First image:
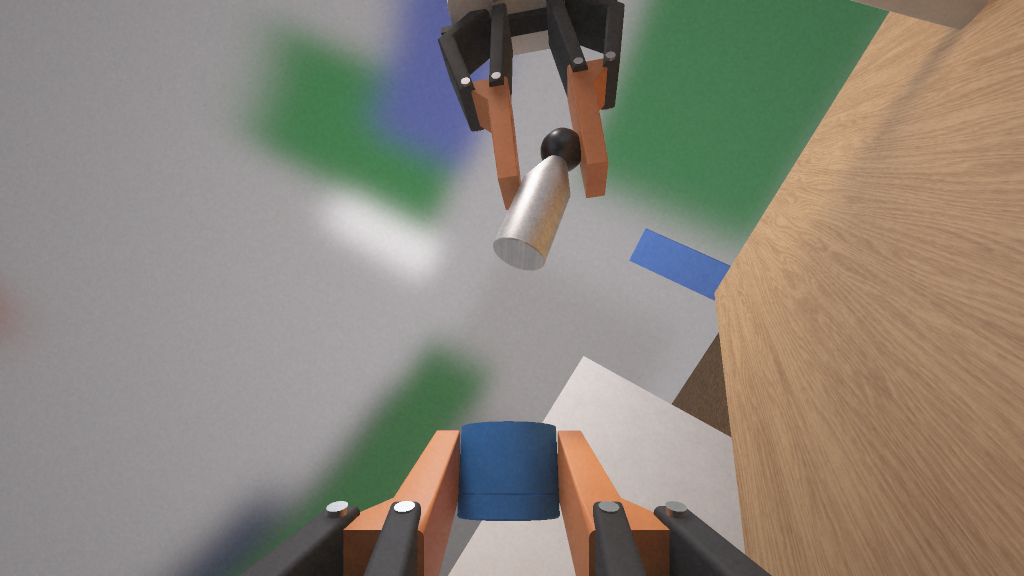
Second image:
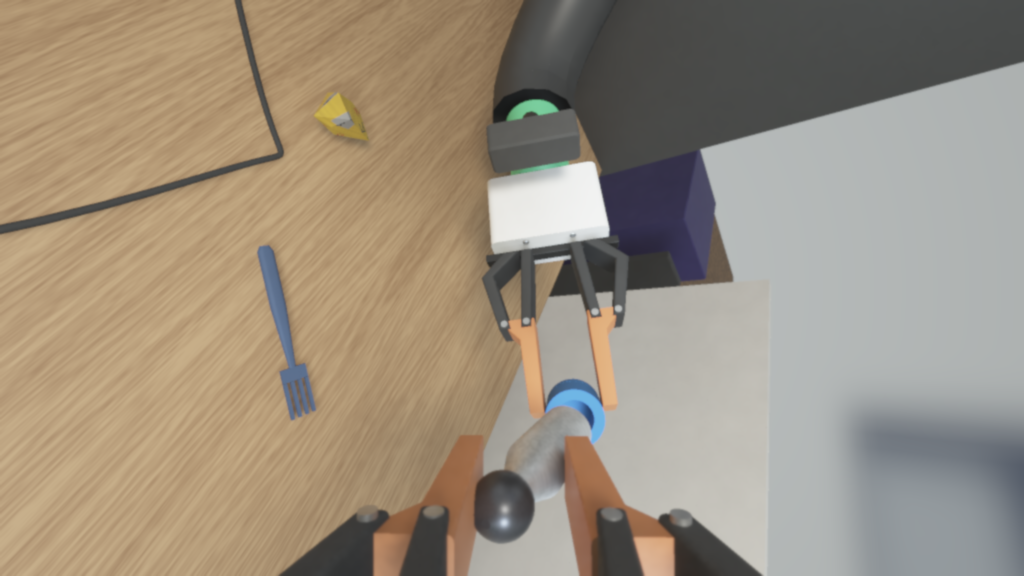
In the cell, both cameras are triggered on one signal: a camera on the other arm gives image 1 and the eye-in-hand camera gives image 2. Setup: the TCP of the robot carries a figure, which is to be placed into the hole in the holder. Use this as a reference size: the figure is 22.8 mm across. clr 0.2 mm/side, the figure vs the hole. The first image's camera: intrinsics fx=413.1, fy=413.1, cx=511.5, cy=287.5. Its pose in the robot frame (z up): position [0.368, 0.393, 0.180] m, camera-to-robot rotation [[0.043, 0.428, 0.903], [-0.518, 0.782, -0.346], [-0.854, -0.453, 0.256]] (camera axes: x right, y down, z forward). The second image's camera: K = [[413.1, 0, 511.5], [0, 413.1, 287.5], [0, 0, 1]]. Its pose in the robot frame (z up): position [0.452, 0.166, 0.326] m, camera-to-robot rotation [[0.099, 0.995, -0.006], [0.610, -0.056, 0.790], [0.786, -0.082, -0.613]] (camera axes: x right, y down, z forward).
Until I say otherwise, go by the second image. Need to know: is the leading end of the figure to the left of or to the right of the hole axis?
left
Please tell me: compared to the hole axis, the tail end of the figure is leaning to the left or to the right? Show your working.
Leading end at x=566, y=430
50 mm back along its center line: x=518, y=486
If it were straight, that would be at x=569, y=484
The difference has a component of 51.8 px to the left
At about 3.03 px/mm, that's 51.8 / 3.03 = 17.1 mm
Its tail end leans asin(17.1 / 50) = 20° that way, so its leading end points to the right
Answer: left
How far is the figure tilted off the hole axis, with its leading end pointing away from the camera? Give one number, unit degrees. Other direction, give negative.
-2
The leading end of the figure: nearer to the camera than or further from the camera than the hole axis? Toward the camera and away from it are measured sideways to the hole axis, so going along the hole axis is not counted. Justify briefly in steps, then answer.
The second image: leading end at x=566, y=430, hole at x=574, y=419
The first image: leading end at x=518, y=255, hole at x=508, y=427
Let g be the gap along the axis, d the offset away from the second image's camera, and s the offset to the right in the second image
s ≈ -4.7 mm
In the second image it looks 4.4 mm out along the axis: 0.31 g + 0.95 d + 0.03 s = 4.4
In the first image it looks 67.2 mm out along the axis: 0.99 g - 0.12 d - 0.01 s = 67.2
Solving: g = 65.8 mm, d = -16.7 mm
Answer: nearer
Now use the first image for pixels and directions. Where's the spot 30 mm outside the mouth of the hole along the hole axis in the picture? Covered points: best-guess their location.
x=509, y=351
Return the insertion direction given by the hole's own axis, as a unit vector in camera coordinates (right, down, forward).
[0.00, 0.90, -0.43]
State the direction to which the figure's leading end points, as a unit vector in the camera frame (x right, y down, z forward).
[-0.34, 0.84, -0.42]
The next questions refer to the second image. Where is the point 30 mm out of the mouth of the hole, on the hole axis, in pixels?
x=576, y=437
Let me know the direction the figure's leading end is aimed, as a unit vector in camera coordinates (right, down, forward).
[0.44, -0.07, 0.89]
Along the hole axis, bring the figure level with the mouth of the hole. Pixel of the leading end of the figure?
x=564, y=392
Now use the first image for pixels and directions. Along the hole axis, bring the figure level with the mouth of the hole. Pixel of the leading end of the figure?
x=519, y=421
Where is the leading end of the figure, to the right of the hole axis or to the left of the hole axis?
right
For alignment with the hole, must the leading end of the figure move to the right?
no
